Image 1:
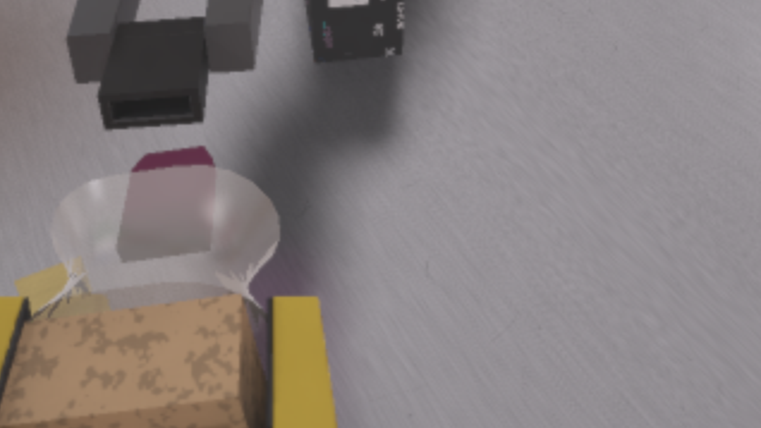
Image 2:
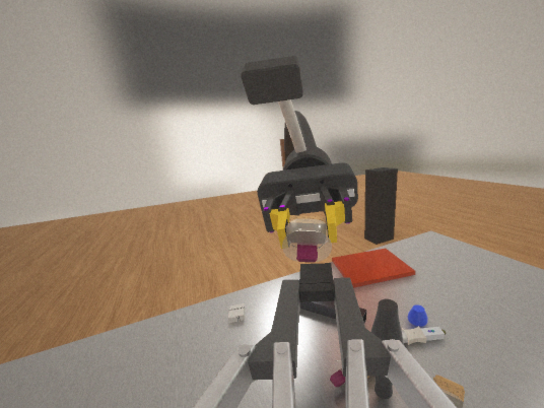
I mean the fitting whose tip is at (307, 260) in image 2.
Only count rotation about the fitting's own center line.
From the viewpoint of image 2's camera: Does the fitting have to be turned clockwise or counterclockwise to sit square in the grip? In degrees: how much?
10° counterclockwise
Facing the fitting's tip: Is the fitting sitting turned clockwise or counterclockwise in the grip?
Clockwise
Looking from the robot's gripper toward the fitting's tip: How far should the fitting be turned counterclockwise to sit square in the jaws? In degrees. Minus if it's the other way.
-10
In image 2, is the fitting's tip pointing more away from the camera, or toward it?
Toward
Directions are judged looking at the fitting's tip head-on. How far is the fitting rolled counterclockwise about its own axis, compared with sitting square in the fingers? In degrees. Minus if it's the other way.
-10
